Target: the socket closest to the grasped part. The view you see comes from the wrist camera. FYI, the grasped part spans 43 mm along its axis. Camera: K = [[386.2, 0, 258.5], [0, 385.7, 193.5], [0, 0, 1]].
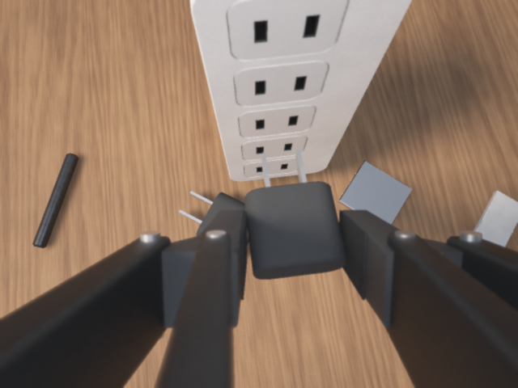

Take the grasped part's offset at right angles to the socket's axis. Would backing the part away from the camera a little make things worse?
No
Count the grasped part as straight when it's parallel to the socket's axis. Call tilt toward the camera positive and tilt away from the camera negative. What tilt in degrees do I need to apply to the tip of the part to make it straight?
+10°
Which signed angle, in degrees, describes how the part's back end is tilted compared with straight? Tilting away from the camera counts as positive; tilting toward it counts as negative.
-10°
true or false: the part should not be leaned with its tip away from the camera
true
